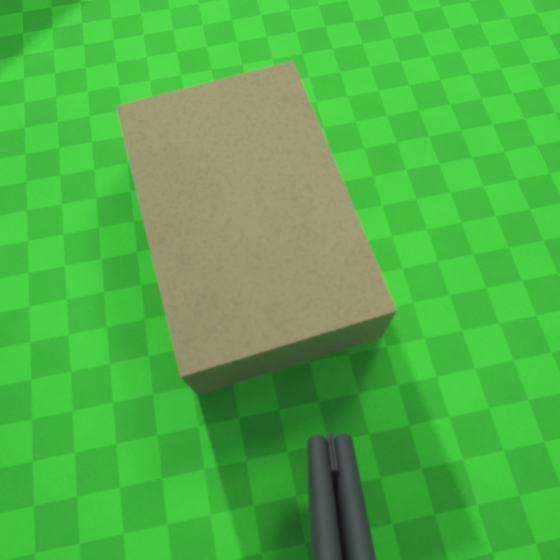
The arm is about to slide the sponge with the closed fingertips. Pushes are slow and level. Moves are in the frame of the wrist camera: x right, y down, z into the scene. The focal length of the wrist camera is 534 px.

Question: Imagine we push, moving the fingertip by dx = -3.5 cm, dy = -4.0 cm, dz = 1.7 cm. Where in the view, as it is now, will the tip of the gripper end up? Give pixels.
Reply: (210, 318)

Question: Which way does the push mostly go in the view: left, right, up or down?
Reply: up

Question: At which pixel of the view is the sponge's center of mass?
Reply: (247, 220)

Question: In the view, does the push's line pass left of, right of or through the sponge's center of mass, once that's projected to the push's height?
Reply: Left of it

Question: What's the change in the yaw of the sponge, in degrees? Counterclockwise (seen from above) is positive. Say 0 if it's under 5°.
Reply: -18
